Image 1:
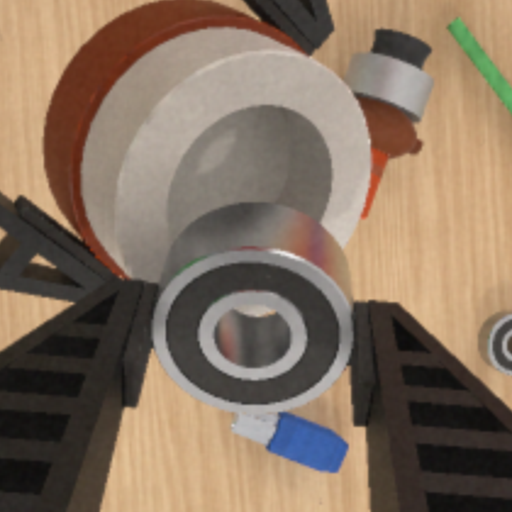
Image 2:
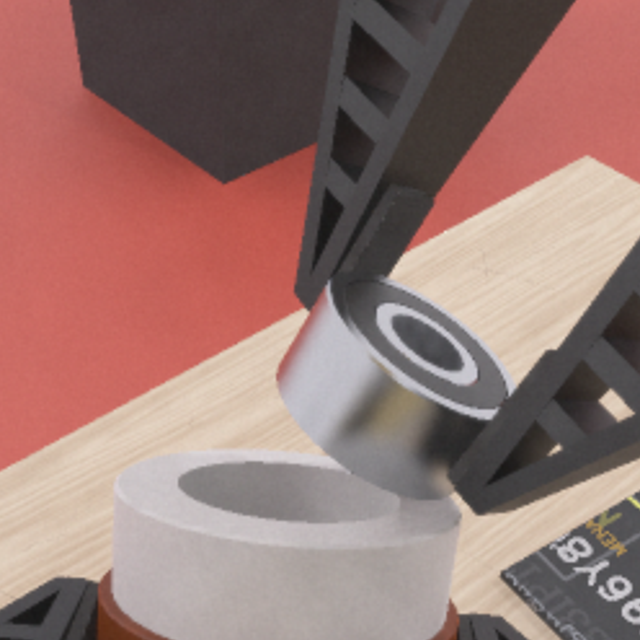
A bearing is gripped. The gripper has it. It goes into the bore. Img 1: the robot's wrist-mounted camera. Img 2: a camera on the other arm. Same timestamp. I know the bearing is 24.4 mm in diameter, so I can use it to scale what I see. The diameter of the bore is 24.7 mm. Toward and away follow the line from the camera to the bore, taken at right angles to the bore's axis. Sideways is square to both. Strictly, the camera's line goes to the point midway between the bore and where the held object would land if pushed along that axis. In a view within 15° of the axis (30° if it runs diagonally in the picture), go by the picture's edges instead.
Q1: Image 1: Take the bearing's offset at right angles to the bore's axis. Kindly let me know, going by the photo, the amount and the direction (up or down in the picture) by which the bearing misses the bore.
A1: Down, 8.6 mm
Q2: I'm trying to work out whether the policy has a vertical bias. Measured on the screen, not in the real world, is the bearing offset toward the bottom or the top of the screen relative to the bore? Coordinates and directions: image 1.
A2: Bottom
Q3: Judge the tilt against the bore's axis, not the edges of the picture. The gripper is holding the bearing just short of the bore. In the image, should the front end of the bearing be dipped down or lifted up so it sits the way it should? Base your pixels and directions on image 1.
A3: down
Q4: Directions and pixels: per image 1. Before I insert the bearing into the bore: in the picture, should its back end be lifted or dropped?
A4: Lifted
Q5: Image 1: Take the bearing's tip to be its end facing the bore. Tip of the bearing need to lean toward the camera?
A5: Yes
